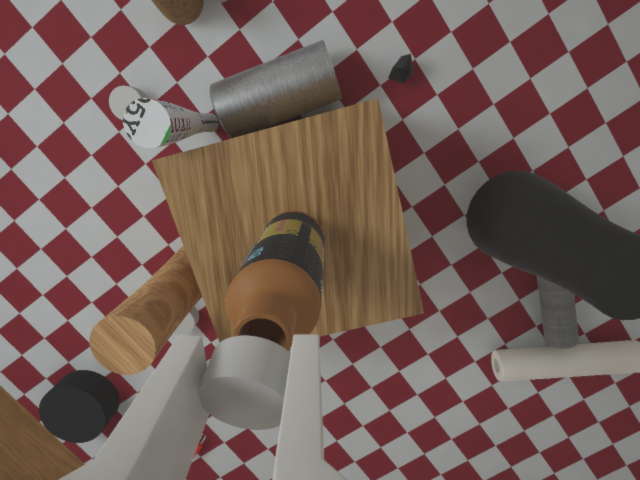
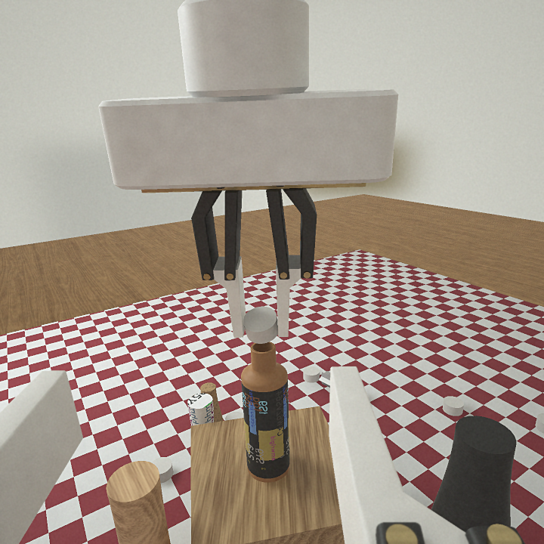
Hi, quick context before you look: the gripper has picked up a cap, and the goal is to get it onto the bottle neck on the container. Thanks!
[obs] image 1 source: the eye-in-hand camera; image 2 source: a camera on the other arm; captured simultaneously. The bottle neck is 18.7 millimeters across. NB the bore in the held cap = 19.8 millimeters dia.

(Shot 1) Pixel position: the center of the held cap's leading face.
(255, 363)

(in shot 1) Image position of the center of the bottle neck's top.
(262, 340)

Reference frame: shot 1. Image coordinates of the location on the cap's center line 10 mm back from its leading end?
(246, 395)

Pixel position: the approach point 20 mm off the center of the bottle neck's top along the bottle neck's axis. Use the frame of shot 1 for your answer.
(249, 378)

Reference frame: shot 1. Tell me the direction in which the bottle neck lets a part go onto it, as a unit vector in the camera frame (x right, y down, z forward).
[0.02, -0.28, 0.96]

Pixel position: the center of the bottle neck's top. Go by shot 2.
(263, 346)

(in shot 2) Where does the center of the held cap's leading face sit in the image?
(262, 330)

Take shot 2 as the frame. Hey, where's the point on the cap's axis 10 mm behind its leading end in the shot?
(260, 321)

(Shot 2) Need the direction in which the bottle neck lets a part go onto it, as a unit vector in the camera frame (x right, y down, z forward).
[0.03, 0.94, 0.33]

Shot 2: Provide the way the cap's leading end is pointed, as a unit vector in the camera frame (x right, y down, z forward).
[0.16, 0.75, 0.64]

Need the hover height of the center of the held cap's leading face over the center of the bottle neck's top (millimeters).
13 mm

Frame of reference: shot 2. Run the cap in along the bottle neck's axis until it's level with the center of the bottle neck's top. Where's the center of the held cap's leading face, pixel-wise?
(263, 346)

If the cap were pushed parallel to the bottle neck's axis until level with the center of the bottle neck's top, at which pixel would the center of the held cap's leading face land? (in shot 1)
(263, 339)

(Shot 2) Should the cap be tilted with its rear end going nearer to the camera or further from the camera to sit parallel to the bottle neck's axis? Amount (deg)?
Further, 20.4°

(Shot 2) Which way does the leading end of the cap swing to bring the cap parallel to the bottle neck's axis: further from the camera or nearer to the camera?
Nearer
